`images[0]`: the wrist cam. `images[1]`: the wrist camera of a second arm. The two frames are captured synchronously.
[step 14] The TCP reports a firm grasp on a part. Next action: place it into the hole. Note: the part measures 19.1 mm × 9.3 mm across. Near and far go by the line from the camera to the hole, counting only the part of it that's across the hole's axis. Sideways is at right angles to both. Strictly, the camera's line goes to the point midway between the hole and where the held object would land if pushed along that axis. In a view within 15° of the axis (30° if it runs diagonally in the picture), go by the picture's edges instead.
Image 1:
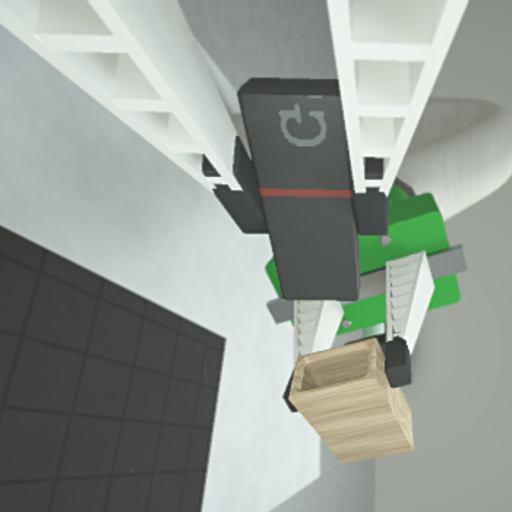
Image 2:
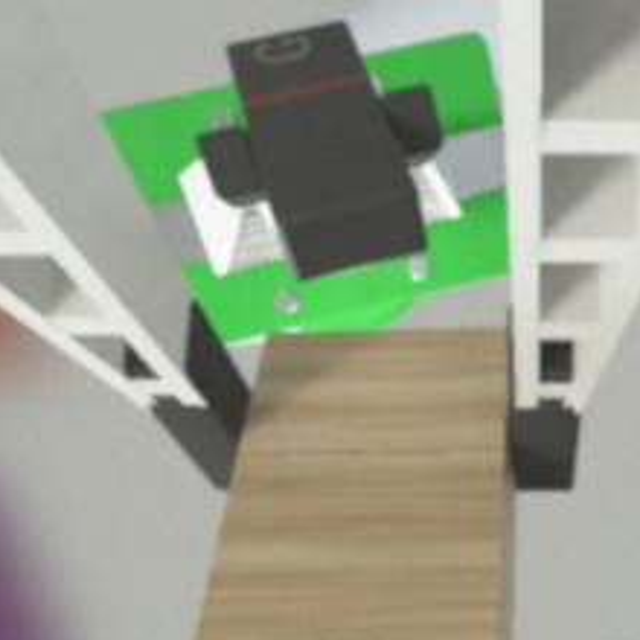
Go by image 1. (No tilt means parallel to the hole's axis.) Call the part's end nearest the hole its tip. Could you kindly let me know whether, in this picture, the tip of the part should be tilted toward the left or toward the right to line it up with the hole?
The tip should be tilted toward the right.

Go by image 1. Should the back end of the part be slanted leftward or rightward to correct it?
It should be slanted leftward.

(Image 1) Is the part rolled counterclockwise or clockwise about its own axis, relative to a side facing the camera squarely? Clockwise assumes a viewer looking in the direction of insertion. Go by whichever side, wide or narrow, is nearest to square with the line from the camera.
Clockwise

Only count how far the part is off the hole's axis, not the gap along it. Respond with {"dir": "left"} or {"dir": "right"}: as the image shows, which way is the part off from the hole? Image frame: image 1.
{"dir": "right"}
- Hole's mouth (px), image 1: [332, 366]
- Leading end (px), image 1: [323, 291]
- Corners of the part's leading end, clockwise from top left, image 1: [292, 283], [357, 283], [356, 301], [286, 300]
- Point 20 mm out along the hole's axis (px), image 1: [302, 318]
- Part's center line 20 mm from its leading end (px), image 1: [313, 218]
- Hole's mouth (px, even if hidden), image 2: [402, 388]
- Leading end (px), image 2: [355, 239]
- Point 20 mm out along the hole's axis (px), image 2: [415, 279]
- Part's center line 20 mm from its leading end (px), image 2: [326, 154]
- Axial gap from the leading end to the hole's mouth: 25 mm
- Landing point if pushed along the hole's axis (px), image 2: [332, 372]
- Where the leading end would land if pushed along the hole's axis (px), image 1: [357, 354]
